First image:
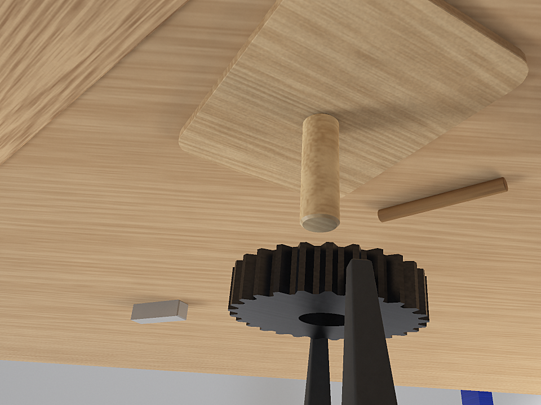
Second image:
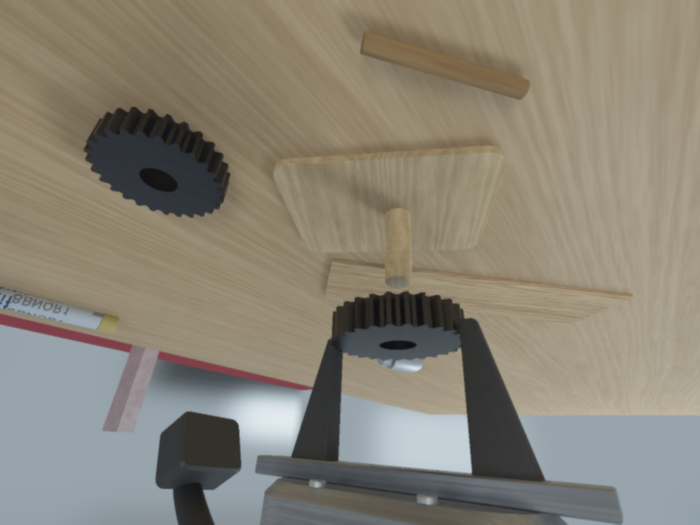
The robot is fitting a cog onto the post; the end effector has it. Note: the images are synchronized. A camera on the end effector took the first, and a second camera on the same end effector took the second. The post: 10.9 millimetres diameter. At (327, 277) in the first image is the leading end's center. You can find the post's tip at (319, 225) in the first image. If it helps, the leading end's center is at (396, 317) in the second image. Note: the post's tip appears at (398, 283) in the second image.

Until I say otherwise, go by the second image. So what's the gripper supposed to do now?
Swing the cog's tail end 2° to the left, pivoting on its leading end. Shift the cog 1.9 mm away from the viewer. Then push it straight on.
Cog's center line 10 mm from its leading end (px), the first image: (326, 316)
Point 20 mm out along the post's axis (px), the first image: (319, 296)
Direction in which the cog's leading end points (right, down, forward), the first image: [0.08, -0.89, 0.44]
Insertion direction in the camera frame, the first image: [0.06, -0.88, 0.47]
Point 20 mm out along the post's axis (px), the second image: (399, 331)
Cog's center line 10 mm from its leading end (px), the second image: (397, 343)
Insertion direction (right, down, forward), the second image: [0.06, -0.88, 0.47]
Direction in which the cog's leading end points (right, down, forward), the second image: [0.02, -0.88, 0.48]
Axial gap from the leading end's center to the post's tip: 14.8 mm
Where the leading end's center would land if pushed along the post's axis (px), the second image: (396, 281)
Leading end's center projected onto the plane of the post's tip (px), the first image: (327, 225)
